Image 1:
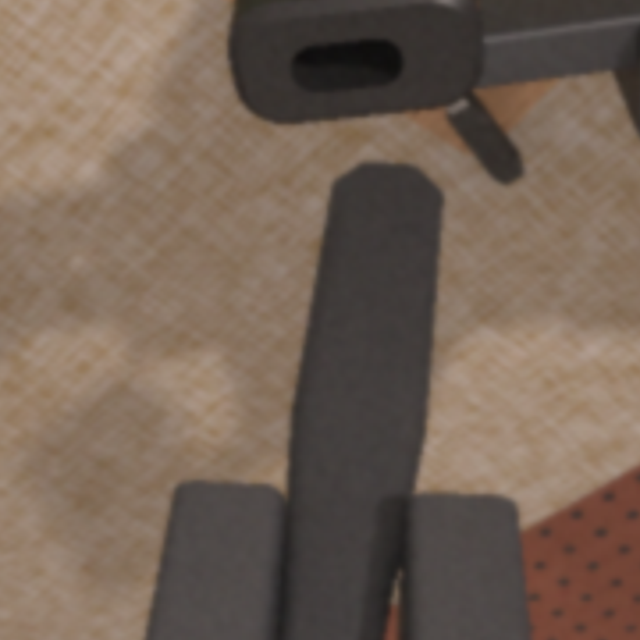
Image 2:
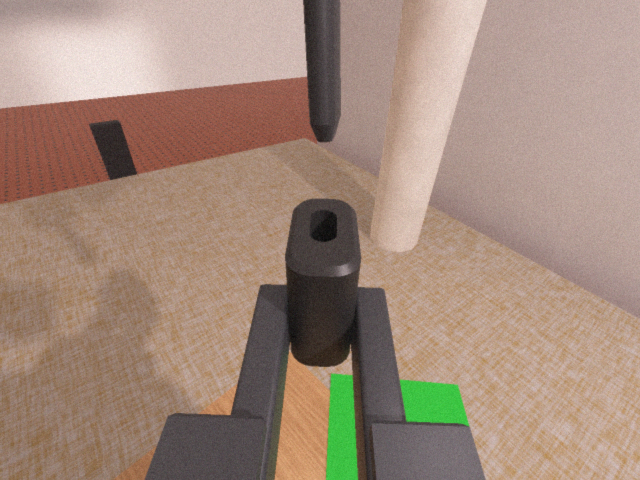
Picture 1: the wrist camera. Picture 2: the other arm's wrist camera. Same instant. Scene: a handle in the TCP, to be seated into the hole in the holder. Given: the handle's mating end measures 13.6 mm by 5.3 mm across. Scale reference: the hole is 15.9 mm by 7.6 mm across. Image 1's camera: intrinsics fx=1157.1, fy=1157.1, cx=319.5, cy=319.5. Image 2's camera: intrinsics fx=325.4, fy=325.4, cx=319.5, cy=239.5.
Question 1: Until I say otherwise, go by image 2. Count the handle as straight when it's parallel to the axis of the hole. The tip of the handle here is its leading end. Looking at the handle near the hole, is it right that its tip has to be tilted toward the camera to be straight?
No
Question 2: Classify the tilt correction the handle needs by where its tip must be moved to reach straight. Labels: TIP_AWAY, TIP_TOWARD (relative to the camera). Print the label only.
TIP_AWAY
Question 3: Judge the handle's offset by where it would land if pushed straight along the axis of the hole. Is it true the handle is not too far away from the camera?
Yes
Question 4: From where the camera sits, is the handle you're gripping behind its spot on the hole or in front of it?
In front
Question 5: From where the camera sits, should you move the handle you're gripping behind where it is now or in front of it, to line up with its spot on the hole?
Behind
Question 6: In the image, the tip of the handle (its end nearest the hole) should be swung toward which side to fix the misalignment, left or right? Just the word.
left
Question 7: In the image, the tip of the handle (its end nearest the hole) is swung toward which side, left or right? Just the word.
right
